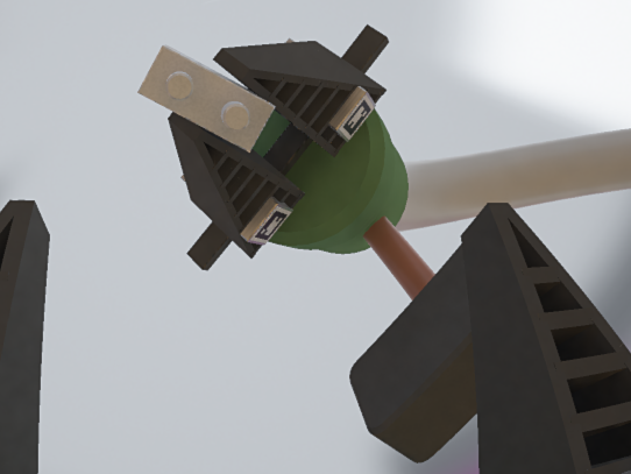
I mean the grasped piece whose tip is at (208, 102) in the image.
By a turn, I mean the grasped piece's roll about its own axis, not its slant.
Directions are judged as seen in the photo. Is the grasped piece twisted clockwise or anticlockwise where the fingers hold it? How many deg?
9° anticlockwise

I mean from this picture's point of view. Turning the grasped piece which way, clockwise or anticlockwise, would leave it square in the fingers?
clockwise

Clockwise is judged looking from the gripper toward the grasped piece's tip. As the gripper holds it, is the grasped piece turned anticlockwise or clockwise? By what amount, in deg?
9° clockwise

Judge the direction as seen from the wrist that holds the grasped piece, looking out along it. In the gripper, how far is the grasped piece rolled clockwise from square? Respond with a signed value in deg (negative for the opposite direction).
+9
